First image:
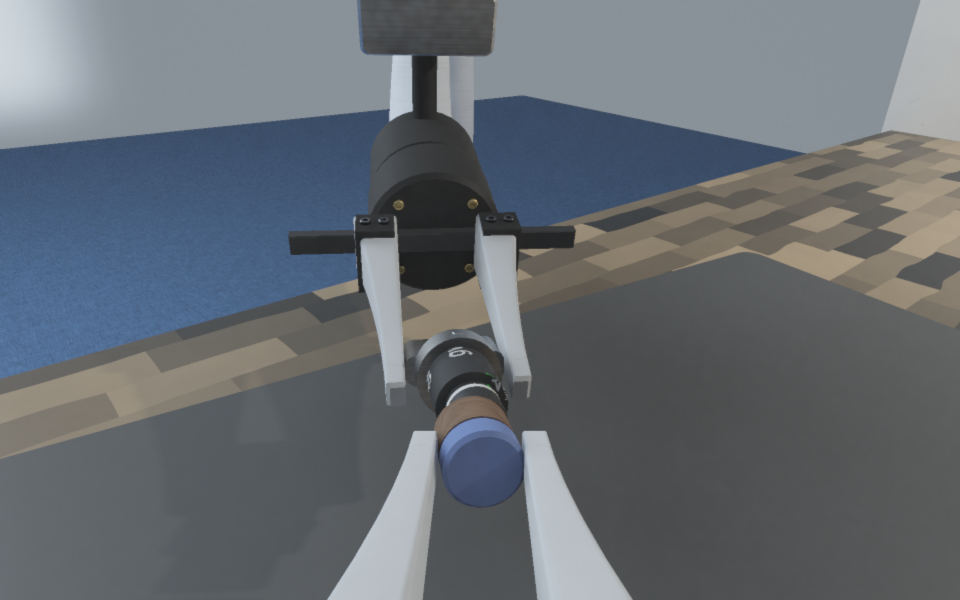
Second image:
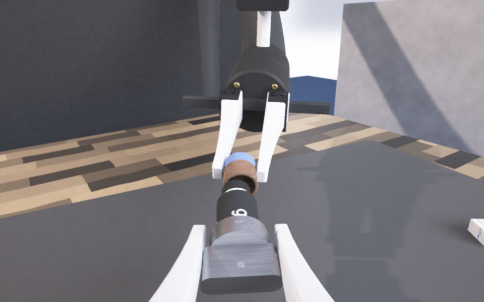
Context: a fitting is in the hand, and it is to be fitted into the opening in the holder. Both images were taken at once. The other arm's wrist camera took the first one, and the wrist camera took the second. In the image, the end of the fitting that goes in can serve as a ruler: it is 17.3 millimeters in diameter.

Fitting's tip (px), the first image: (479, 424)
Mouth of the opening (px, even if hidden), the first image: (471, 430)
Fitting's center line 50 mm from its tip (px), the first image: (454, 366)
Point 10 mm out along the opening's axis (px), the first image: (466, 416)
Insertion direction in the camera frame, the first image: [0.16, 0.24, -0.96]
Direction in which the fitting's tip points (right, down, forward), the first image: [0.18, 0.24, -0.95]
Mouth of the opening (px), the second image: (240, 186)
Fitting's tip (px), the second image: (235, 190)
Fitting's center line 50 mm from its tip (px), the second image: (240, 256)
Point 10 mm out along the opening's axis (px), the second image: (241, 197)
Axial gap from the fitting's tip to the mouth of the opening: 3 mm
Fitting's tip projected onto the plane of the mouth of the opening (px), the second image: (235, 186)
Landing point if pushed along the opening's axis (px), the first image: (481, 429)

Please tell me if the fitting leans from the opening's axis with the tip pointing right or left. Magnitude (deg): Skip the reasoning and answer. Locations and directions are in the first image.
Right, 1.2 degrees

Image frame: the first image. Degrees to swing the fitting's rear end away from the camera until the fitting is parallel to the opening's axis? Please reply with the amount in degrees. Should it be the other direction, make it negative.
0.6

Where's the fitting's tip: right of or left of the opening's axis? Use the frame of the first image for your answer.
Right
